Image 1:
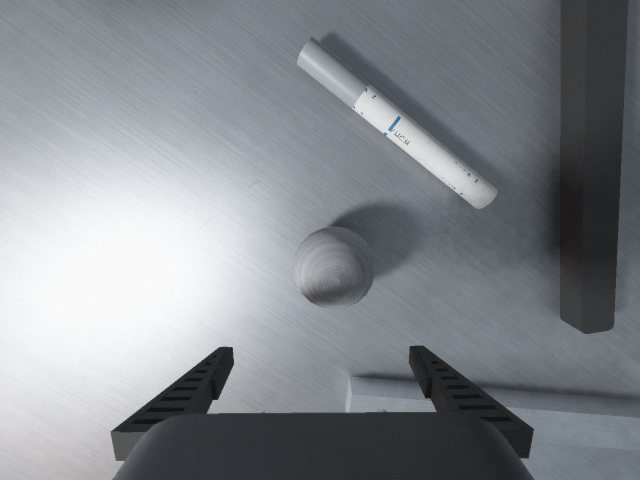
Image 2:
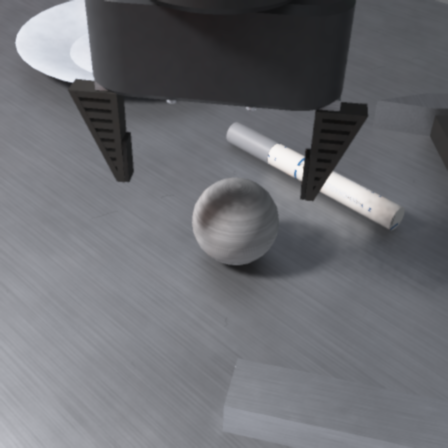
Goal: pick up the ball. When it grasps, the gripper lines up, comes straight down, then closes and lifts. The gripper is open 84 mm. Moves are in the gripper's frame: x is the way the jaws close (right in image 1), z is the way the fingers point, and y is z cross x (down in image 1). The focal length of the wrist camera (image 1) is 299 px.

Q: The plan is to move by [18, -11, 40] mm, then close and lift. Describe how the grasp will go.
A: It slips out as the fingers close.

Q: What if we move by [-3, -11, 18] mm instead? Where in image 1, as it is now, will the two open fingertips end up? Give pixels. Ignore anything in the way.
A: [236, 316] and [394, 315]

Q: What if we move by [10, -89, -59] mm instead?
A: [174, 155] and [554, 152]

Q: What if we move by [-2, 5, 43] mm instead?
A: [251, 321] and [385, 320]
